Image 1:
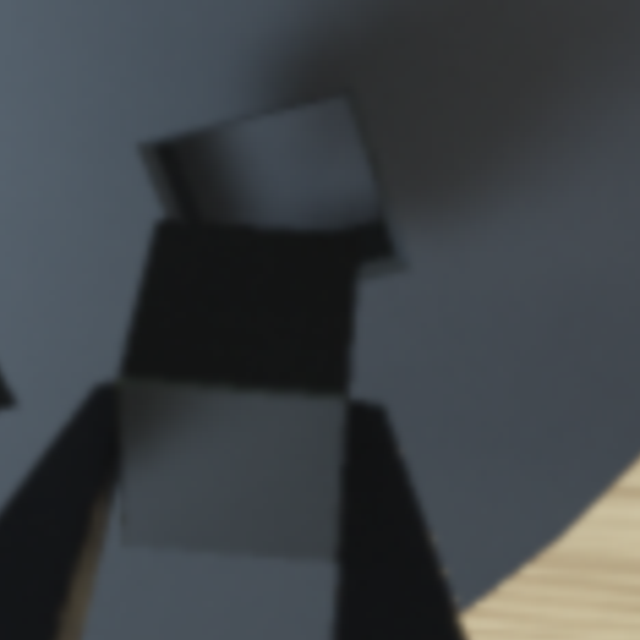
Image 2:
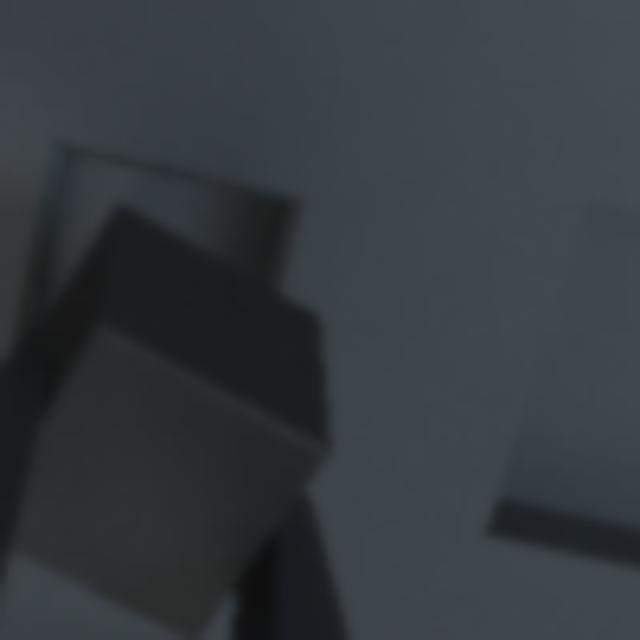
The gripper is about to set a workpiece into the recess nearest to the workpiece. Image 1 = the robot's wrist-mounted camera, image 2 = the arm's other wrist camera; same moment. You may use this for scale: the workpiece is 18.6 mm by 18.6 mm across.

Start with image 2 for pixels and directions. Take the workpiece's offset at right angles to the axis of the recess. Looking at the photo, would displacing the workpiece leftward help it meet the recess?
Yes

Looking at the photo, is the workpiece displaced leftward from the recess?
No

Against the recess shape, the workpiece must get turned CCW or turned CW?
CCW

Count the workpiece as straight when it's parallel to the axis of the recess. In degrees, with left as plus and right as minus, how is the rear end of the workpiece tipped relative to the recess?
-3°

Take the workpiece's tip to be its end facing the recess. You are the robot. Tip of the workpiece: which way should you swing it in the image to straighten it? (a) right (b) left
a
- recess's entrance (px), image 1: [276, 208]
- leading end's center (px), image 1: [256, 307]
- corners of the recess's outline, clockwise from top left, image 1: [150, 150], [345, 101], [398, 263], [213, 306]
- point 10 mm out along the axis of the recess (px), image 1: [274, 266]
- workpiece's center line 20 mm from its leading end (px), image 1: [234, 448]
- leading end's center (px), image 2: [160, 348]
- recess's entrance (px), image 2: [151, 286]
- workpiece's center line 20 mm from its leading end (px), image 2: [150, 468]
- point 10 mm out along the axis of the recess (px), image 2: [140, 331]
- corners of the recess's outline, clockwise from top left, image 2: [63, 156], [287, 208], [237, 411], [21, 362]
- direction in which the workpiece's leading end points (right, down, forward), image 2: [-0.06, -0.44, 0.89]
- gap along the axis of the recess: 14.5 mm
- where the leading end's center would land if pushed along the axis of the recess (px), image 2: [174, 282]
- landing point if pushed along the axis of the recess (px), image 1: [261, 219]

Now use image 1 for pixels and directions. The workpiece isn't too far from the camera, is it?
Yes, it is.

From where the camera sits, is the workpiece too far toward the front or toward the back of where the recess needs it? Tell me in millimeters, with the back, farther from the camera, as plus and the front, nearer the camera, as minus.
+1.4 mm
